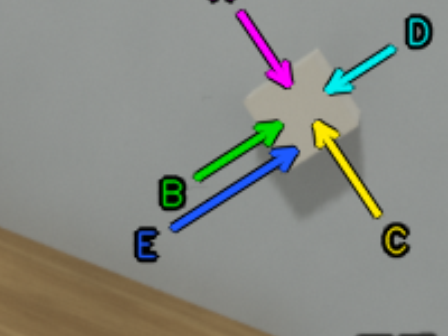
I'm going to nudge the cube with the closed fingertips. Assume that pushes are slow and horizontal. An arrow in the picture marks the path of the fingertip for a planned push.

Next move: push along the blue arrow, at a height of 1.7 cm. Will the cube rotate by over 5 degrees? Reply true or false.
true
